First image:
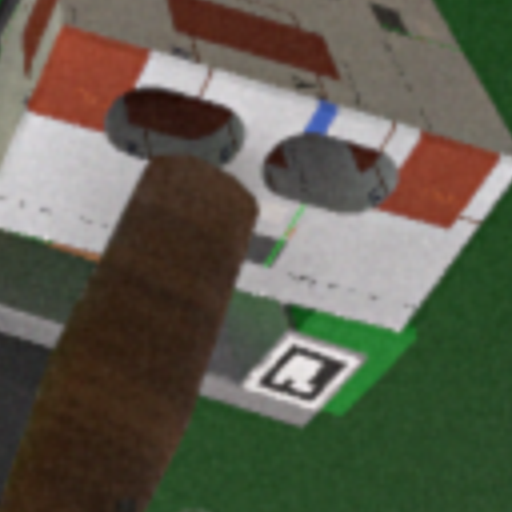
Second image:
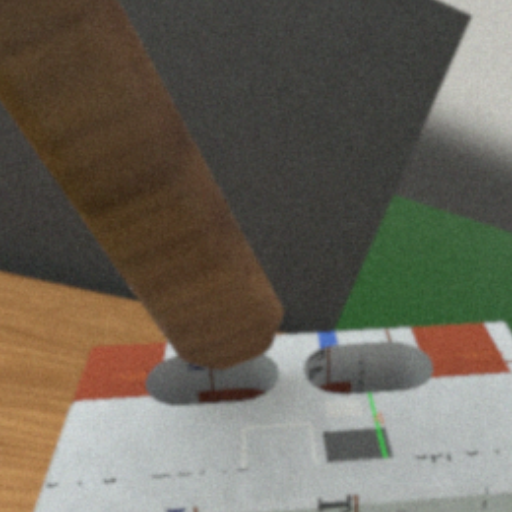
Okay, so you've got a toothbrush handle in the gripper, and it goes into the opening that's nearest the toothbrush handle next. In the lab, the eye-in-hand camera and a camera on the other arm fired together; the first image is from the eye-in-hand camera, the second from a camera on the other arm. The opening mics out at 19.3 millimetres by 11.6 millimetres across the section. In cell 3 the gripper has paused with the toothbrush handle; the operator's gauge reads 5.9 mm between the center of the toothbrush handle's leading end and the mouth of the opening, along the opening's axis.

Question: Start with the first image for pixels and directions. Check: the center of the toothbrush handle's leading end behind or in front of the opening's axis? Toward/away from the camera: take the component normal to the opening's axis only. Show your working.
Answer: The first image: leading end at (206, 178), opening at (175, 130)
The second image: leading end at (242, 351), opening at (213, 376)
Let g be the gap along the axis, d the offset away from the first image's camera, and s the offset to the right in the first image
s ≈ 2.6 mm
In the first image it looks 7.0 mm out along the axis: 0.59 g + 0.8 d - 0.01 s = 7.0
In the second image it looks 2.8 mm out along the axis: 0.77 g - 0.56 d + 0.29 s = 2.8
Solving: g = 5.9 mm, d = 4.4 mm
=> Behind
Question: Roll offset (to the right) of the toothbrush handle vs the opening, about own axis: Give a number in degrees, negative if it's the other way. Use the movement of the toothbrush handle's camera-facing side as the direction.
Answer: -1
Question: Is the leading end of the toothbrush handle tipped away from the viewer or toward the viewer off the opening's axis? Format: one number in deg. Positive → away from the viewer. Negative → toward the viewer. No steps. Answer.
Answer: 12
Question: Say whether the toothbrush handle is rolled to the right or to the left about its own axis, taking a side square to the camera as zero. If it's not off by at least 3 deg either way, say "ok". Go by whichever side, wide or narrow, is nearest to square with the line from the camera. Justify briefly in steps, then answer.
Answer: Across its leading end, its midline runs from (174, 162) to (239, 195)
Square to the camera, that would run from (173, 165) to (240, 192)
So it's rolled about 5° to the right
=> Right
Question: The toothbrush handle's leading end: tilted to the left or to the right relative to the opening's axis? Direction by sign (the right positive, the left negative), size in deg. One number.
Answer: 18
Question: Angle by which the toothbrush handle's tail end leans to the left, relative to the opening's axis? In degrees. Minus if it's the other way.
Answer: 18
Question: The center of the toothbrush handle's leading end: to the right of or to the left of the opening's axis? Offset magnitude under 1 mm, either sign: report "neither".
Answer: Right
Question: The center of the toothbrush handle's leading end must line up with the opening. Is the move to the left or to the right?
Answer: Left
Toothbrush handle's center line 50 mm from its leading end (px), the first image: (101, 431)
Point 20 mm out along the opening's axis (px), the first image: (195, 227)
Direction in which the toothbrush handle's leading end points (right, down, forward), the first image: [0.34, -0.47, 0.81]
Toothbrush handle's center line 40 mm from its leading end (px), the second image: (75, 78)
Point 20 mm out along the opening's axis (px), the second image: (198, 256)
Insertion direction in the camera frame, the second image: [0.00, 0.84, 0.54]
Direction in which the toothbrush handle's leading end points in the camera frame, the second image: [0.37, 0.75, 0.54]
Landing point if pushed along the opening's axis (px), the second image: (245, 384)
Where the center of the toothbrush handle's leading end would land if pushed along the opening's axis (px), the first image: (200, 152)
